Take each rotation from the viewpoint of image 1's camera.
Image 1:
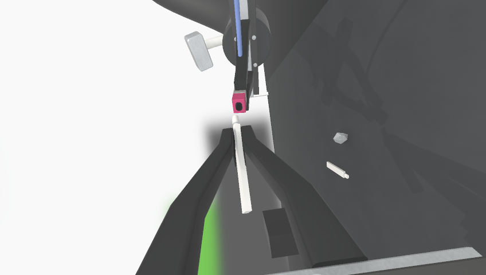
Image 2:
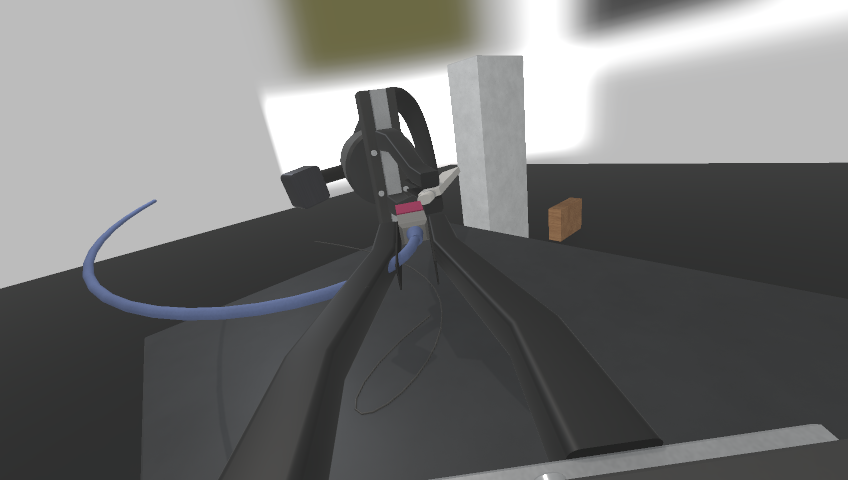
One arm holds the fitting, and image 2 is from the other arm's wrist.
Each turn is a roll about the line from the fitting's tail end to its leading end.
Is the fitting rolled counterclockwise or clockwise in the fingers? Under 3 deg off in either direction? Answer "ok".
Clockwise

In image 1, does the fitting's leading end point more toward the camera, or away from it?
Away

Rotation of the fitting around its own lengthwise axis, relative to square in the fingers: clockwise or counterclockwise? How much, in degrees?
14 deg clockwise
